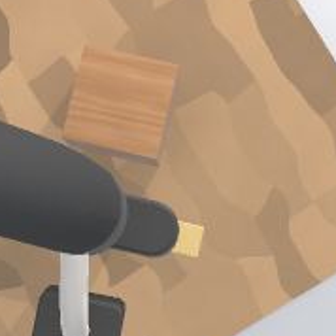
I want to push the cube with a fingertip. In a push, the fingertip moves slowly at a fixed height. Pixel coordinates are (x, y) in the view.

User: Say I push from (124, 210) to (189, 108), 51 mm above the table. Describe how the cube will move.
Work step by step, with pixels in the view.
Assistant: In the view, it goes mostly up.
The center of mass is at (122, 106). Projected to the push's height, it's at (120, 102).
The push's line passes right of the center of mass.
Pushing up, right of the center of mass, turns it counterclockwise.
Answer: It slides, and turns counterclockwise by about 40° (seen from above).
